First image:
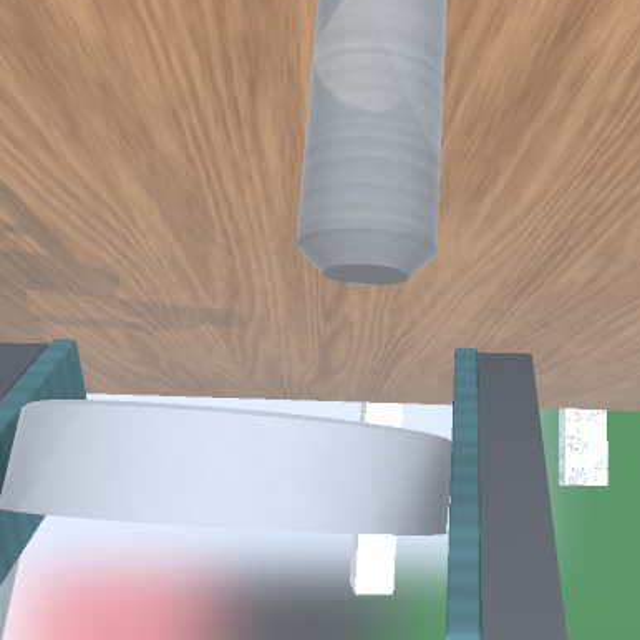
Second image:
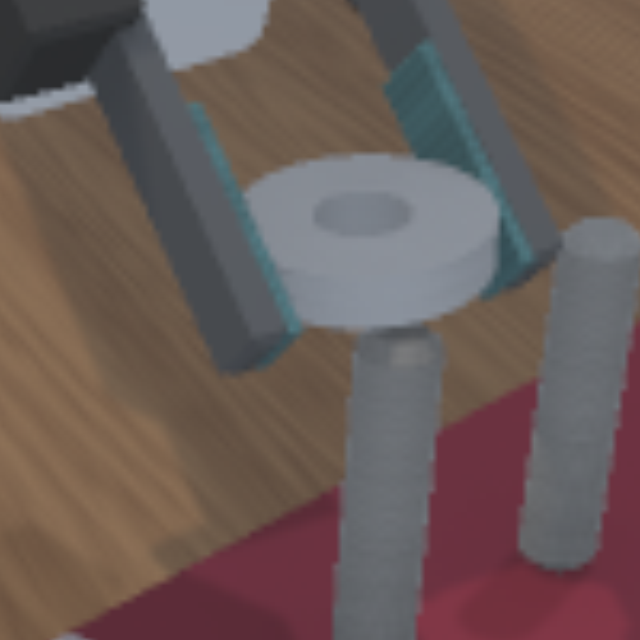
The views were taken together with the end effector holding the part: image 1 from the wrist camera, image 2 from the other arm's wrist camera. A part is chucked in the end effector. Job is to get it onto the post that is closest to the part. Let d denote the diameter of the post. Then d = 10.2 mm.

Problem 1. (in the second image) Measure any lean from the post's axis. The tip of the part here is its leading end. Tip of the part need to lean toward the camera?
Yes
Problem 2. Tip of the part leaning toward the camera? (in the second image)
No
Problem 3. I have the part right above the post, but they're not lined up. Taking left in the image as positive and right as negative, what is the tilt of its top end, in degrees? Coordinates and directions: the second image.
3°
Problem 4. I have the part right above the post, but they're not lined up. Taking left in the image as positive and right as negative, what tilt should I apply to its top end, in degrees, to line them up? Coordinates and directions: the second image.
-3°
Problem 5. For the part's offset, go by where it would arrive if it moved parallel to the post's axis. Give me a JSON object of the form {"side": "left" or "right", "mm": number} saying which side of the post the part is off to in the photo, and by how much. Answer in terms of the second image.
{"side": "left", "mm": 4.9}
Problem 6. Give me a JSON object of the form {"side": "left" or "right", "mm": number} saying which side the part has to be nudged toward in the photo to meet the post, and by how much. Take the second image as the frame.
{"side": "right", "mm": 4.9}
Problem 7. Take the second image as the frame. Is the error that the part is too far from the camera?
No
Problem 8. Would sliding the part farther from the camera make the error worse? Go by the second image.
No
